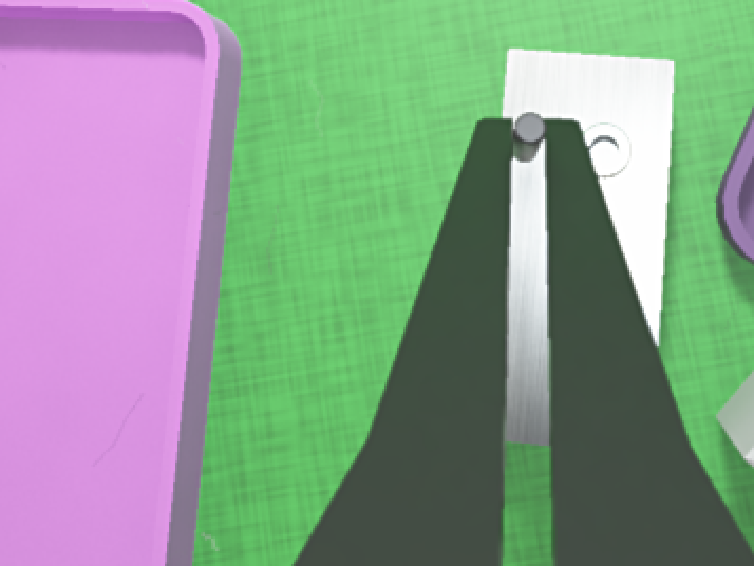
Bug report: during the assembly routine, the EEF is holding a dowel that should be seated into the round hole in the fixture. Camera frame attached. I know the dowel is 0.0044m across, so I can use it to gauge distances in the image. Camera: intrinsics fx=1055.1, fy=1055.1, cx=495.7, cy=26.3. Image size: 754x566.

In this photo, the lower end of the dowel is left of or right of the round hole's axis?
left
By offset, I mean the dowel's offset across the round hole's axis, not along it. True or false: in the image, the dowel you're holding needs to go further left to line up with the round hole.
False
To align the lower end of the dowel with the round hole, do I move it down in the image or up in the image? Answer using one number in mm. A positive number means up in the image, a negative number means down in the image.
0.2
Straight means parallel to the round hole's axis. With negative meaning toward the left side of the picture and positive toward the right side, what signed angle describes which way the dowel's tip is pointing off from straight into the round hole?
-5°
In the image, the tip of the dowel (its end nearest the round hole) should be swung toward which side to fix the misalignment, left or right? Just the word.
right
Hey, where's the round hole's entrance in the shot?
[604, 149]
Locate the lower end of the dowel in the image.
[524, 149]
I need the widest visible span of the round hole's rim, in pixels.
31 px
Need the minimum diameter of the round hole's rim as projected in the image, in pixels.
30 px
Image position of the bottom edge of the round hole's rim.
[604, 164]
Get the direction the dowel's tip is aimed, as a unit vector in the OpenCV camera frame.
[0.00, 0.20, 0.98]
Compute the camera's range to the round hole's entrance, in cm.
17.9 cm
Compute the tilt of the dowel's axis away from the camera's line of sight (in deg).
5 degrees
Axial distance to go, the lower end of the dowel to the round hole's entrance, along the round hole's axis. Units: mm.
Unclear when looking along the axis: probably 0 to 14 mm. A look from the side would settle it.
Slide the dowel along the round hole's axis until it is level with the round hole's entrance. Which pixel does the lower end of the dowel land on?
[525, 151]
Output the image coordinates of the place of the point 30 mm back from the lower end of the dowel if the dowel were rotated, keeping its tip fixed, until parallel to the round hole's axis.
[509, 130]
